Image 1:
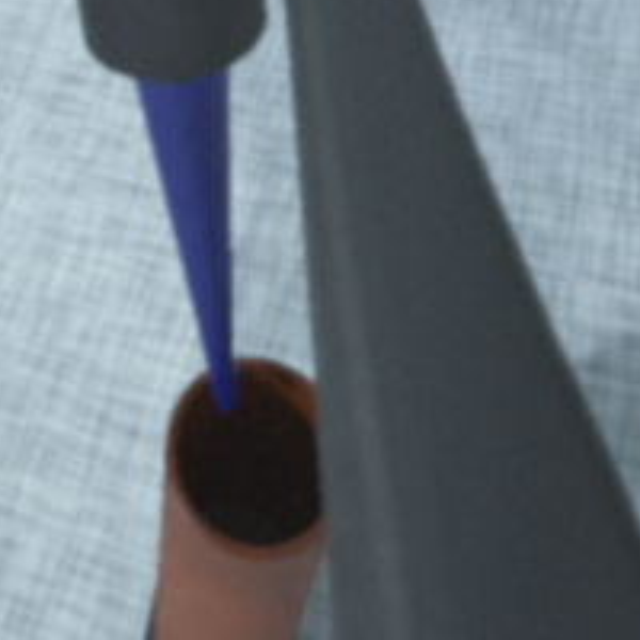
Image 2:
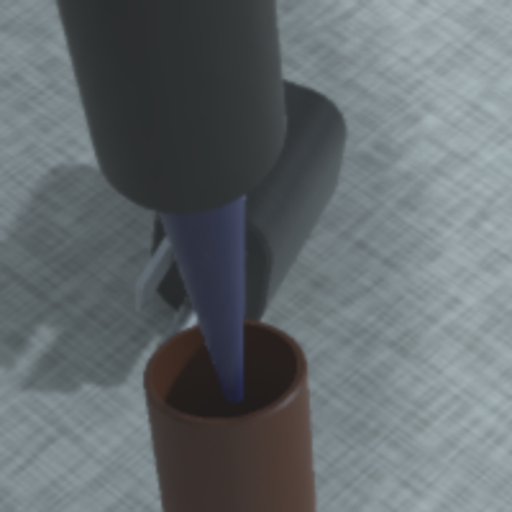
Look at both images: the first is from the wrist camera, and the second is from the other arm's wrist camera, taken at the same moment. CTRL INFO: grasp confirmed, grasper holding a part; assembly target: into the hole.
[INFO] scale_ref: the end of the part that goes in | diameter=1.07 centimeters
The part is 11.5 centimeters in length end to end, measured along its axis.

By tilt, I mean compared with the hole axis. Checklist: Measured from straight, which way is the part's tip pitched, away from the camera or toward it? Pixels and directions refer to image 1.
The tip is pitched 18° toward the camera.

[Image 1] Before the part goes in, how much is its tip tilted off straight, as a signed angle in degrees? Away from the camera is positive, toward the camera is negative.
-18°

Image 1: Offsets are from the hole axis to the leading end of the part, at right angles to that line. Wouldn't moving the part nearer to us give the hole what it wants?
Yes

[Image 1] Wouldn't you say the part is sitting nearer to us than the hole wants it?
No

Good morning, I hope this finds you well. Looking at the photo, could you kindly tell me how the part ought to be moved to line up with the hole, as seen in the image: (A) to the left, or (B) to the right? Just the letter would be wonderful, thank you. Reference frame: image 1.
B

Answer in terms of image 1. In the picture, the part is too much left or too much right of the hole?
Too much left

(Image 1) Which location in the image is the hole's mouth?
(256, 452)

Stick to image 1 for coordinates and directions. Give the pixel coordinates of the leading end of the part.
(225, 403)

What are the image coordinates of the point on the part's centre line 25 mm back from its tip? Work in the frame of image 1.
(203, 239)

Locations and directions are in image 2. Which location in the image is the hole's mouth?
(224, 369)

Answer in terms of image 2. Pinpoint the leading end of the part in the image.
(234, 396)

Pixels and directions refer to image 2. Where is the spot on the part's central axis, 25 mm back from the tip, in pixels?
(216, 289)

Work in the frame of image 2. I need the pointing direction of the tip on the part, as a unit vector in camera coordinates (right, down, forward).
[0.15, 0.32, 0.94]

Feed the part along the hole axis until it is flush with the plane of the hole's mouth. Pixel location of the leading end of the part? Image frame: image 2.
(234, 399)

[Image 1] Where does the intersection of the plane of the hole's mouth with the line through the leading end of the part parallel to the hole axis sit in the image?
(225, 405)
